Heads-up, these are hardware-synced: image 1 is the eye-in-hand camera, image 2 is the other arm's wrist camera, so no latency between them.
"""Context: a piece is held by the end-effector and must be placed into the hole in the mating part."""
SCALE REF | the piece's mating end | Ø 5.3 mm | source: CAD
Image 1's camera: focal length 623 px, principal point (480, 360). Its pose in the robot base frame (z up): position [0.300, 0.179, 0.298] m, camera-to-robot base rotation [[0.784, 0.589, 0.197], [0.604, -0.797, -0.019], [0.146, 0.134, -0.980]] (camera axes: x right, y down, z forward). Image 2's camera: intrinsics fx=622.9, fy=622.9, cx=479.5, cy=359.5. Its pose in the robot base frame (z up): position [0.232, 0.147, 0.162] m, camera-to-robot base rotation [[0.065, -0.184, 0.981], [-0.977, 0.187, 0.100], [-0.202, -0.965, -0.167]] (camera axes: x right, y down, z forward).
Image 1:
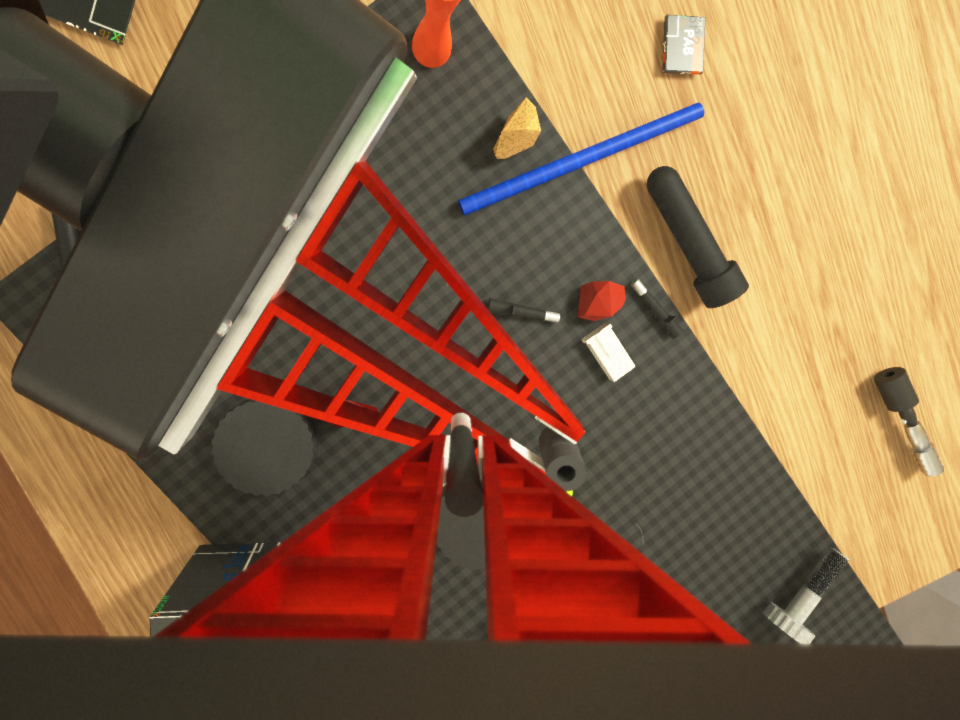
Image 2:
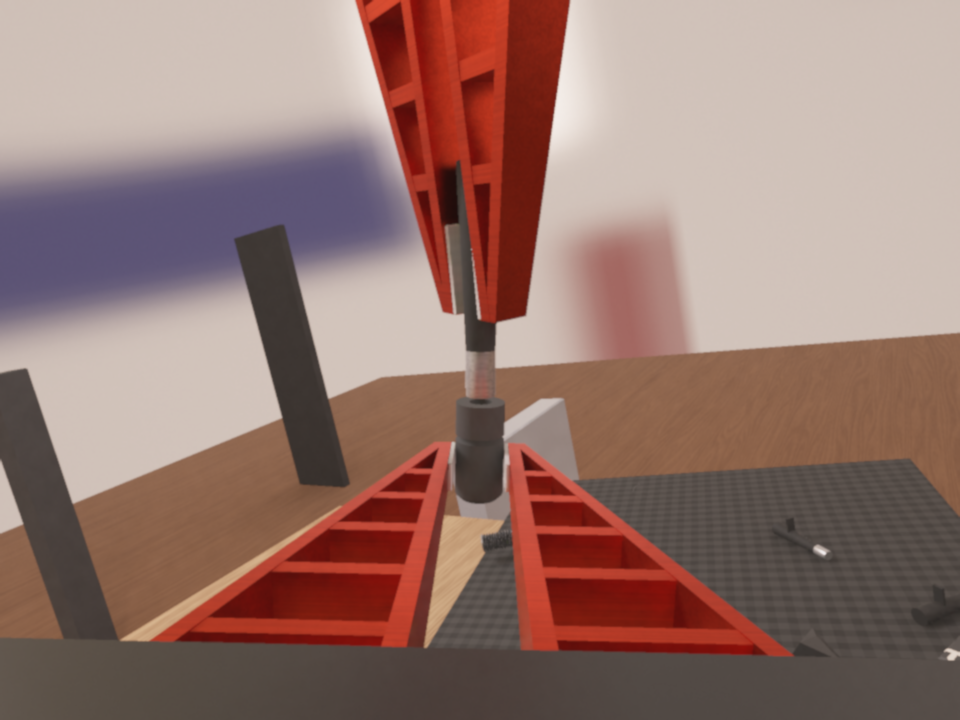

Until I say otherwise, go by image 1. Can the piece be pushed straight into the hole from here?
No. Swing the piece's tail end 2° left, pivoting on its leading end. Shift the piece 27 mm right and 26 mm farther from the camera. Then guide it straight in.
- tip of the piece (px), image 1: (460, 421)
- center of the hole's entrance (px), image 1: (566, 473)
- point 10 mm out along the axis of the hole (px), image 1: (571, 491)
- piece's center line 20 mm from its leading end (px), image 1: (462, 455)
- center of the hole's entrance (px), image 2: (480, 401)
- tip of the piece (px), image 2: (480, 395)
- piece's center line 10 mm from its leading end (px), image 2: (480, 339)
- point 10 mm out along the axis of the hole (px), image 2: (481, 360)
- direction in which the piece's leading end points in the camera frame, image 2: [0.00, 0.99, 0.15]
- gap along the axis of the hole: 11 mm
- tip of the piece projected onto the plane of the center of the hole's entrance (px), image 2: (479, 453)
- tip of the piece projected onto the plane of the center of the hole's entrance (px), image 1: (461, 406)
